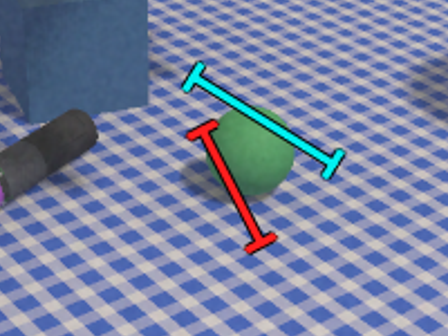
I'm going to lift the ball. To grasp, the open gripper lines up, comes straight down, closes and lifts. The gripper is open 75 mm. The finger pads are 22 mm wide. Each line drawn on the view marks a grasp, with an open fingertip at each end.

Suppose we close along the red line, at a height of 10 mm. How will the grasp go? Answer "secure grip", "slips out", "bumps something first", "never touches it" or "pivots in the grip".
secure grip
